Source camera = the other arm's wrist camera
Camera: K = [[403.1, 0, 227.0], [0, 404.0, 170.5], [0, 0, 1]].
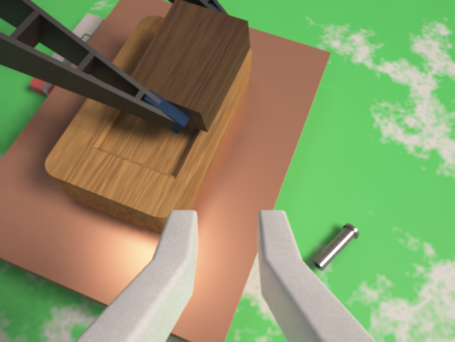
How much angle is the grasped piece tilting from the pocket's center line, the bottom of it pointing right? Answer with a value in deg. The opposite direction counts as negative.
9

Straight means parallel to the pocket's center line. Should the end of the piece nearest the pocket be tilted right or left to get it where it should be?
left

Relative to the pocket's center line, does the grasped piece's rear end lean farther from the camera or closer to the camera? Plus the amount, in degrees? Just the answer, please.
6 degrees closer

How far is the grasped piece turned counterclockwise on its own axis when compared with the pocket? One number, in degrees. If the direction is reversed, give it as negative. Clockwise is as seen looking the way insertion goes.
-3

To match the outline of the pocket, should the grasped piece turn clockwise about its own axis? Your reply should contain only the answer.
No

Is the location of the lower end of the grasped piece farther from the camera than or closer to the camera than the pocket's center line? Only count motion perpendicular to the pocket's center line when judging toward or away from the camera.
Farther

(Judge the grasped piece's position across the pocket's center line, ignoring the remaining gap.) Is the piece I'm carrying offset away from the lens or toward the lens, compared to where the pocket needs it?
It's offset away from the lens.

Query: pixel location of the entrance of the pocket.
(159, 116)

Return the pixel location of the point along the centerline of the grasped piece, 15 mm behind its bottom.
(190, 60)

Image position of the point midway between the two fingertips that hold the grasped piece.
(212, 79)

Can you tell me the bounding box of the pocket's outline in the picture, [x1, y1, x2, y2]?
[97, 66, 216, 174]

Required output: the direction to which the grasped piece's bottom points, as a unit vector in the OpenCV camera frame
[0.10, 0.32, 0.94]

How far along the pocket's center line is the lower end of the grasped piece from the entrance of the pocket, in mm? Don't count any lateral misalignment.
8.2 mm

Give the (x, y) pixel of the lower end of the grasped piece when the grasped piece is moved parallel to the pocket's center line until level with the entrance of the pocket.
(196, 86)

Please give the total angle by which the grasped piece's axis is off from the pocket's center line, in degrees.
11
